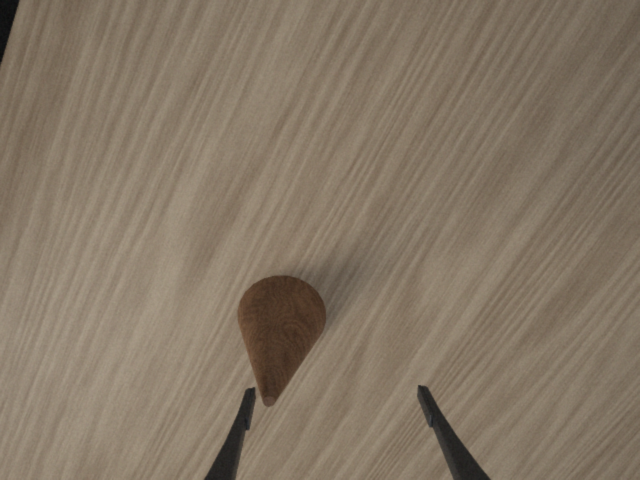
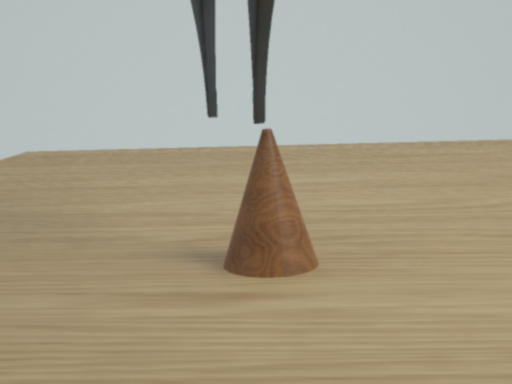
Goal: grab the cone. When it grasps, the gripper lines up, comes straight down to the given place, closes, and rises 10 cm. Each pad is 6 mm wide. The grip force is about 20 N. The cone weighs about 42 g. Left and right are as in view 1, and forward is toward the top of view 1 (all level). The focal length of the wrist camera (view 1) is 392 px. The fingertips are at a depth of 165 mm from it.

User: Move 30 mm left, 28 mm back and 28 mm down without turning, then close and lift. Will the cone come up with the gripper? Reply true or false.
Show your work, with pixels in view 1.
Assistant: Open fingertips: [205, 405] and [339, 403]
Their height above the table: 55 mm
Way in: clear.
Between the pads: nothing. They close 8 mm to the side of it.
Answer: false
